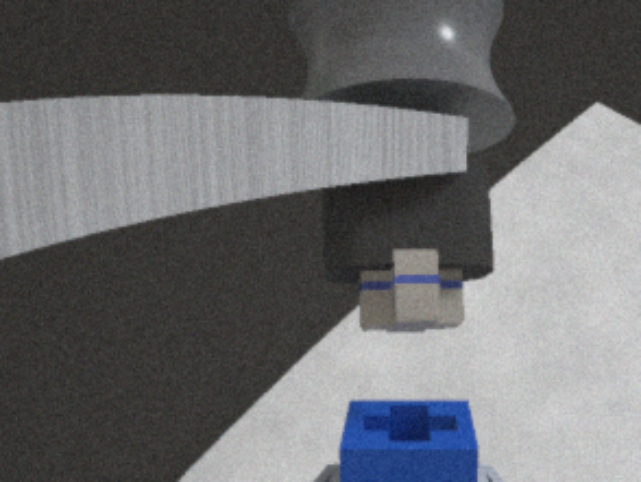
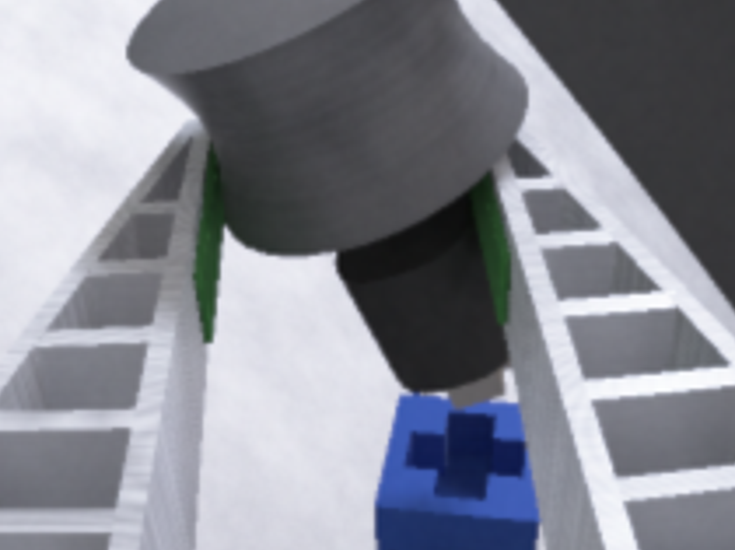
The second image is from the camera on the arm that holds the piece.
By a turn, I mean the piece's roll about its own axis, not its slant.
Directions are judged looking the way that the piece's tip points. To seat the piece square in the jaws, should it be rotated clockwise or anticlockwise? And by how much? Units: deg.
anticlockwise, 5 degrees
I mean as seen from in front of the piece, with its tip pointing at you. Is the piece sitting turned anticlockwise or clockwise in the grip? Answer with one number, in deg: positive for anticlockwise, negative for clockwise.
5
